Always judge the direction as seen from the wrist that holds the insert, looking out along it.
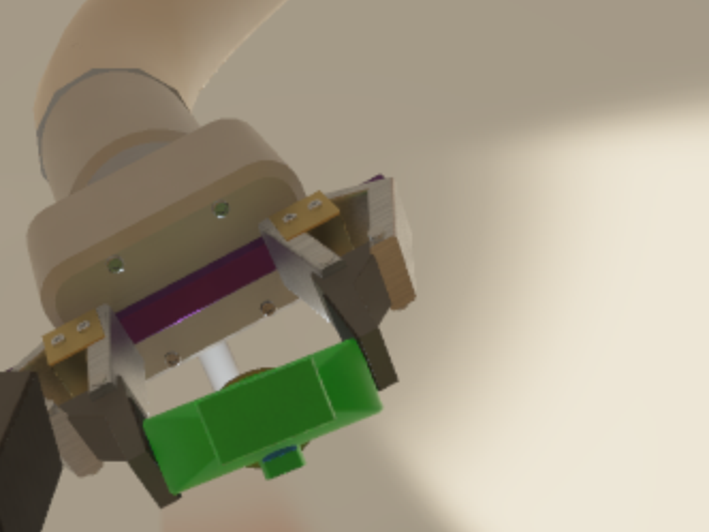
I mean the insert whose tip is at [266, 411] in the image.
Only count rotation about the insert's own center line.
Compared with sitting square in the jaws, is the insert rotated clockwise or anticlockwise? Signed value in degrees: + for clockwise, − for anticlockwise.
-7
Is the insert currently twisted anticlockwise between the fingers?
Yes
